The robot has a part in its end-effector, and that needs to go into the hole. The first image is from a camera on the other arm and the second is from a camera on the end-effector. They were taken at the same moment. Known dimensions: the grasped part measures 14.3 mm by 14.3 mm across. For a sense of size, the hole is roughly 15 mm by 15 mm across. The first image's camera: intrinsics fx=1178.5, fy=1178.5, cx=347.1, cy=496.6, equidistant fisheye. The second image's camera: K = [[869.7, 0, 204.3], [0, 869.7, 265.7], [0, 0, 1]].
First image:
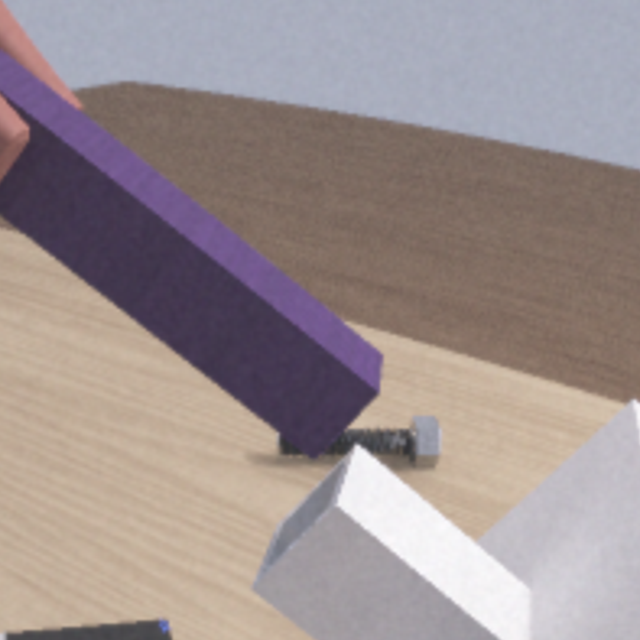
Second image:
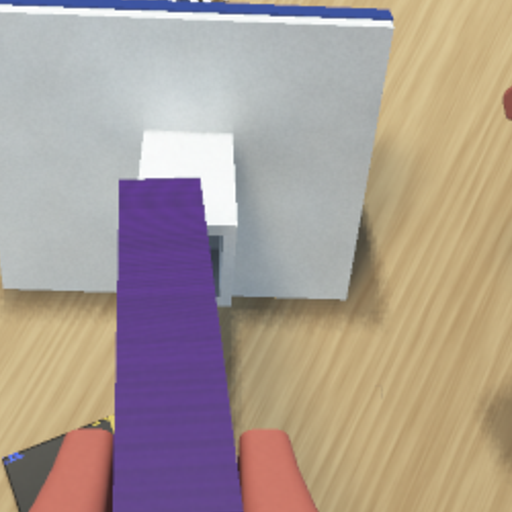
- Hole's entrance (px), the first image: [304, 515]
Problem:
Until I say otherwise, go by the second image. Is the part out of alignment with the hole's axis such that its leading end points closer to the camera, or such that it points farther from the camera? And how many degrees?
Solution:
0 degrees
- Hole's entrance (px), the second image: [184, 265]
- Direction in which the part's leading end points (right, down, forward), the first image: [0.76, 0.59, 0.27]
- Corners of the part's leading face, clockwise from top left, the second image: [119, 178], [200, 175], [200, 242], [123, 245]
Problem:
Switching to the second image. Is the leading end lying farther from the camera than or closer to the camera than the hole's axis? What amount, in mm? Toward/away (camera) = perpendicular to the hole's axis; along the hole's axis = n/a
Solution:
16 mm closer
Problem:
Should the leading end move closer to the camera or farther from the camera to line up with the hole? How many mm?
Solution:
16 mm farther
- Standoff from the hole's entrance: 6 mm
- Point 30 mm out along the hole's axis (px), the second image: [180, 370]
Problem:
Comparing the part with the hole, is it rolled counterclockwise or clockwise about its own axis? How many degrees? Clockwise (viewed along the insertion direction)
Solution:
2 degrees counterclockwise
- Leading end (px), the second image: [161, 211]
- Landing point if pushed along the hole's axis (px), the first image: [379, 431]
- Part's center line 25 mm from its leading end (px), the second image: [165, 296]
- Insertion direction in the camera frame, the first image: [0.75, 0.62, 0.20]
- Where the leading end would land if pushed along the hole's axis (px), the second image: [162, 195]
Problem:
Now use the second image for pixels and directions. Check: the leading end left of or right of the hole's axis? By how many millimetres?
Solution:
5 mm left
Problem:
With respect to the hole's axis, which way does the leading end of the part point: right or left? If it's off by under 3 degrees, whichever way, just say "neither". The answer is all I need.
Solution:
Left
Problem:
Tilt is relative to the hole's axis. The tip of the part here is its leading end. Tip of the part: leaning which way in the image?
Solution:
Left
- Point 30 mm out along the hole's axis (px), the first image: [149, 387]
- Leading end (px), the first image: [350, 407]
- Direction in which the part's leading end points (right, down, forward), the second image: [-0.07, -0.59, 0.80]
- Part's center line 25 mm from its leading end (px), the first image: [217, 301]
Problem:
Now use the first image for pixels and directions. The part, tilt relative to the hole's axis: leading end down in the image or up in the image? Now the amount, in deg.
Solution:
2 degrees up
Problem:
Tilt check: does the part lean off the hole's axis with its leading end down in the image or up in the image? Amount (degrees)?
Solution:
2 degrees up
